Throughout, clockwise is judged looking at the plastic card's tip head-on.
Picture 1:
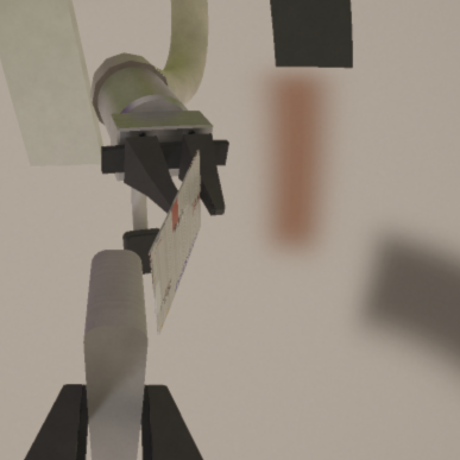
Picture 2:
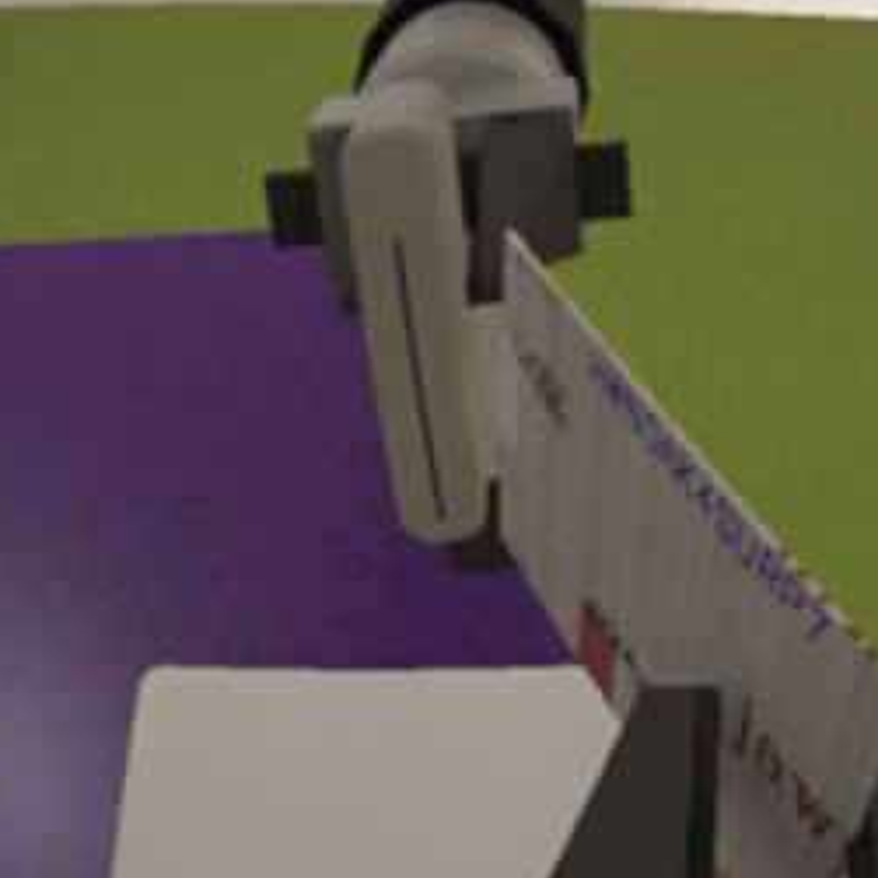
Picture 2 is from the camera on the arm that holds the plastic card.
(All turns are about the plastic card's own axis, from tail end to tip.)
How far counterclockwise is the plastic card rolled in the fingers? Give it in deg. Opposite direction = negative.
10
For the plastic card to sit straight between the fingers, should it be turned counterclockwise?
no
